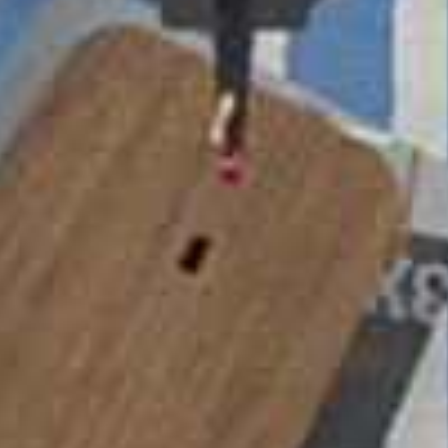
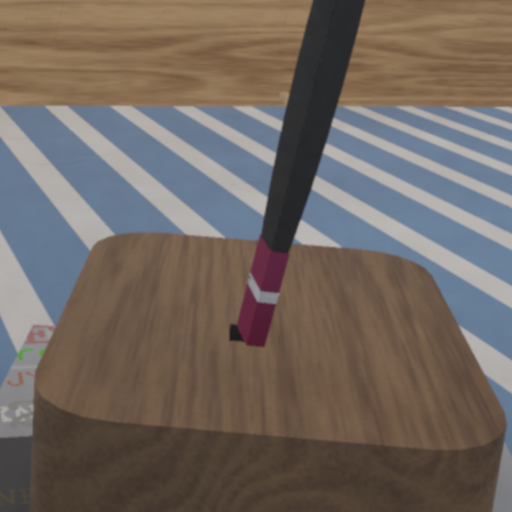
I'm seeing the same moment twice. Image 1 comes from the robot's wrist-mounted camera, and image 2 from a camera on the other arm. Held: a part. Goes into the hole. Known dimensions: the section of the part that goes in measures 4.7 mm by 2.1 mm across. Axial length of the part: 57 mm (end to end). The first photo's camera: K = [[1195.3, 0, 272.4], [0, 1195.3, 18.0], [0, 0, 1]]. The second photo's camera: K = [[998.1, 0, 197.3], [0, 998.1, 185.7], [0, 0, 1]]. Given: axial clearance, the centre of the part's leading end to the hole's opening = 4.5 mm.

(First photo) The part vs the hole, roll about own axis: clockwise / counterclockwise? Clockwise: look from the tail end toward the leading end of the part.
Counterclockwise
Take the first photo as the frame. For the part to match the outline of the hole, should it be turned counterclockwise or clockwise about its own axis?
Clockwise
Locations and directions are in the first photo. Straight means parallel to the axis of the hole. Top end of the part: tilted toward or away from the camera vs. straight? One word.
away
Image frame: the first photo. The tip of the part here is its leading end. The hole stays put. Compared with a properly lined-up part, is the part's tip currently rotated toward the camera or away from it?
The tip is rotated 4.9° toward the camera.
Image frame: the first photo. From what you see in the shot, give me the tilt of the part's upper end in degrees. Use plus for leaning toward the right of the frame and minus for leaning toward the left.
-7.6°
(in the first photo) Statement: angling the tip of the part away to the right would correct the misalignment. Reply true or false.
false
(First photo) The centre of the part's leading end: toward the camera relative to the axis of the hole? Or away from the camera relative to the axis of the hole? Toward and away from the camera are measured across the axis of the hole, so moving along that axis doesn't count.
Away
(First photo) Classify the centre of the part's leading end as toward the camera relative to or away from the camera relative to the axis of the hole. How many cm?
Away, 1.11 cm
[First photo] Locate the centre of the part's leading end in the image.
(233, 168)
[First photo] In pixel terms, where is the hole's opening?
(195, 253)
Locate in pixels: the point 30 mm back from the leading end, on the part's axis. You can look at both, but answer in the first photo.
(235, 50)
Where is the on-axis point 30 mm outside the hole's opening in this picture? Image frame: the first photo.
(217, 184)
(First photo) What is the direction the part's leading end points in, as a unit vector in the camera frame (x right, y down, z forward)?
[-0.03, 0.53, 0.85]
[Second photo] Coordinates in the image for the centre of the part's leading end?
(250, 336)
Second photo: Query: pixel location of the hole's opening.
(240, 333)
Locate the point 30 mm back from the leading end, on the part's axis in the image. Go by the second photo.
(317, 79)
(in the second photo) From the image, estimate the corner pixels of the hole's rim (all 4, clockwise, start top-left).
(229, 323), (250, 325), (251, 342), (229, 340)
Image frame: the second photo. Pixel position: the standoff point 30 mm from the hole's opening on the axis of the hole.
(261, 93)
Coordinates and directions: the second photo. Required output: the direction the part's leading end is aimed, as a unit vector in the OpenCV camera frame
[-0.21, 0.92, 0.32]
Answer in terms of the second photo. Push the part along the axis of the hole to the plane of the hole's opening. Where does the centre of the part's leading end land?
(246, 372)
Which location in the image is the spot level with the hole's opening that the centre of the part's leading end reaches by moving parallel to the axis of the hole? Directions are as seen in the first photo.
(229, 178)
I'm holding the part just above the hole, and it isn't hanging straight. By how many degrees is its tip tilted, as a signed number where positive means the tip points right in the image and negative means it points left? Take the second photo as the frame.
-8.5°
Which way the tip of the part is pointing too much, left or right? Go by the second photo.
It points too much to the left.
